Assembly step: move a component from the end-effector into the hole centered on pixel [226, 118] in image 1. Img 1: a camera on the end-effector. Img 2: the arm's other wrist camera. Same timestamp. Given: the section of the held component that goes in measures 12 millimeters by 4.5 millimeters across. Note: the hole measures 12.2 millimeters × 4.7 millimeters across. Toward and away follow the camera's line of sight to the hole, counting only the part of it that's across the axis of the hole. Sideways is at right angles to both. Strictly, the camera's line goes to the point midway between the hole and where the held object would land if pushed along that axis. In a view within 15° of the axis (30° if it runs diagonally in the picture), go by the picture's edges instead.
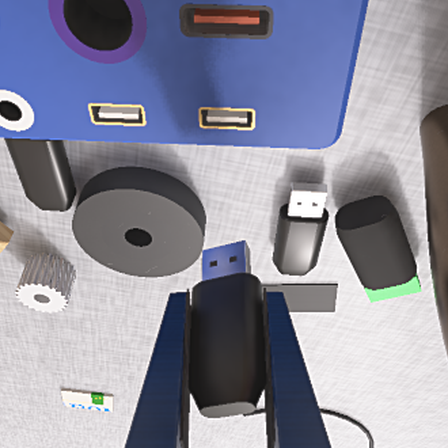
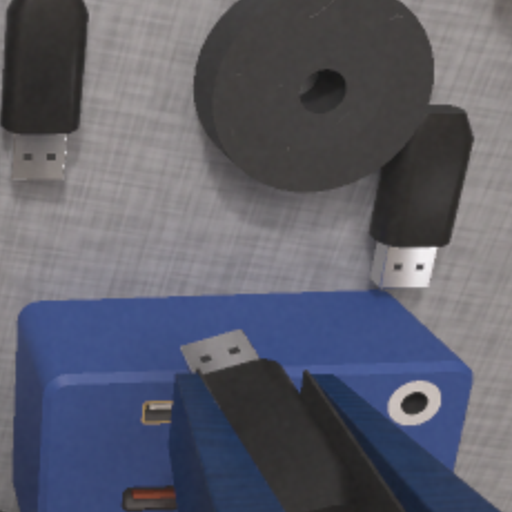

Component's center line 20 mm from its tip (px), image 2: x=251, y=415
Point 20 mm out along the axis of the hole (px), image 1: x=221, y=175
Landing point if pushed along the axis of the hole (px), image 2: x=180, y=298
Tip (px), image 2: x=213, y=346
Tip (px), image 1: x=226, y=249
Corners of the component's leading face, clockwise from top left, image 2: x=178, y=345, x=241, y=327, x=247, y=347, x=185, y=364
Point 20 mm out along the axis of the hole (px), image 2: x=208, y=478
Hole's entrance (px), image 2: x=172, y=411
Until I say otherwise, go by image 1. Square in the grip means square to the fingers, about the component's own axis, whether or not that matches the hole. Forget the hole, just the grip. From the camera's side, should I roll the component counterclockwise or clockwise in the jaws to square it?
clockwise
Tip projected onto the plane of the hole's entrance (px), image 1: x=229, y=203
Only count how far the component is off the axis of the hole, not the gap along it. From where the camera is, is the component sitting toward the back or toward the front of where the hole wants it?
back
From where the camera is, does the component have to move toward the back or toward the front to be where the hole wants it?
front
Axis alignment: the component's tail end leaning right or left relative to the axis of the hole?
Right
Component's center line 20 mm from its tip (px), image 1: x=226, y=313
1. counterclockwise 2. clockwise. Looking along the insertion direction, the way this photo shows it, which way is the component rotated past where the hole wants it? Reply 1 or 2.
1
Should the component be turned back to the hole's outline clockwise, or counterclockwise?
clockwise
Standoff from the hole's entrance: 17.2 mm
